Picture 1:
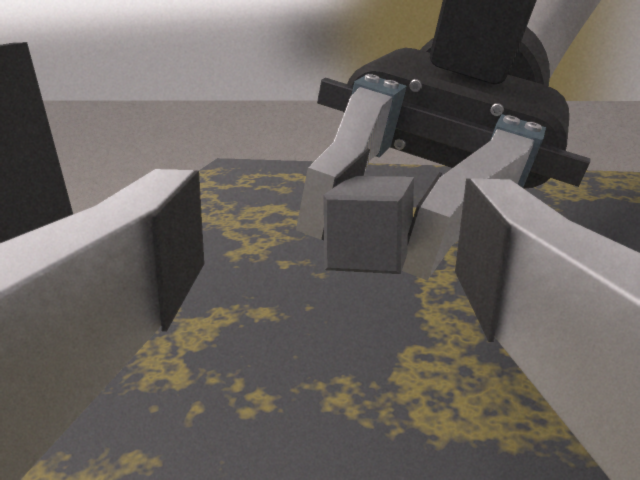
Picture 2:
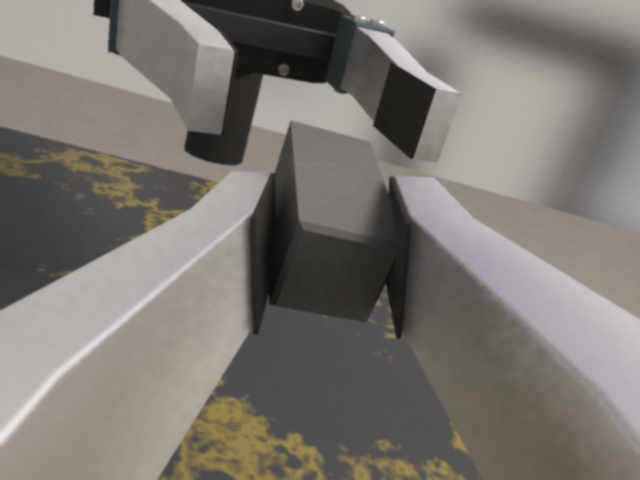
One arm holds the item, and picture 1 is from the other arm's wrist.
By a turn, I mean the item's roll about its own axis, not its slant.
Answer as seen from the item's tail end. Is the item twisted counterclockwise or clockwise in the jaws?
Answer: clockwise

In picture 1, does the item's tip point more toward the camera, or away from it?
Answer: toward

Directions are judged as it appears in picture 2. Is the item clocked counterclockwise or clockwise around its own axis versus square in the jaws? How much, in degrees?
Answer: 17.1° clockwise

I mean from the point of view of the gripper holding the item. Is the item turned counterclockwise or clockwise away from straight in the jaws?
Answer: clockwise

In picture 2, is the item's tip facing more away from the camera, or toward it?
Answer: away
